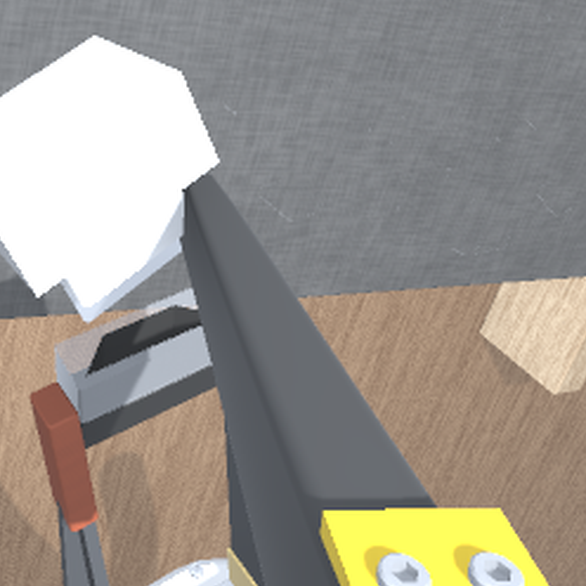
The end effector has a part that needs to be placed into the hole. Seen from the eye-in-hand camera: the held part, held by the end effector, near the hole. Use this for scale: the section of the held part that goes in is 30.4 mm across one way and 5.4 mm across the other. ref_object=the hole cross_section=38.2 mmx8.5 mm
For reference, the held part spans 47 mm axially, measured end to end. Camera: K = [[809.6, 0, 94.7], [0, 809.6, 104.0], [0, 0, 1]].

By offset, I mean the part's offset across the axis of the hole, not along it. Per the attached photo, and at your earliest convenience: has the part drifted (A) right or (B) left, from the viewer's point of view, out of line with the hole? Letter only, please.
B
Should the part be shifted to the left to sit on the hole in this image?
No
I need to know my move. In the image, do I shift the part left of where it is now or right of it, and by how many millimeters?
Right of it, 3.5 mm
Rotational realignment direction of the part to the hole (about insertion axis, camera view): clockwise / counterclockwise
clockwise
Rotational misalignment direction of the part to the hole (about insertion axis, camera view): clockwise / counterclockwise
counterclockwise
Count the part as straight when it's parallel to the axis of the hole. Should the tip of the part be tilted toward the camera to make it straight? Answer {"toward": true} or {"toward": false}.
{"toward": false}
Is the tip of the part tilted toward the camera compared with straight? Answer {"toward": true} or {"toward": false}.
{"toward": true}
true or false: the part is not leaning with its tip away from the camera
true
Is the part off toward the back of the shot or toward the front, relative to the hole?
Toward the front
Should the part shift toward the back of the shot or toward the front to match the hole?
Toward the back
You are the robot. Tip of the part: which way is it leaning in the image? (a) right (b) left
a
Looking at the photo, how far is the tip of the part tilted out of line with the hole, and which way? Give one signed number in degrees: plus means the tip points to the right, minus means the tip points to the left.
23°
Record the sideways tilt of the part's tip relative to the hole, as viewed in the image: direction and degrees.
Right, 23°
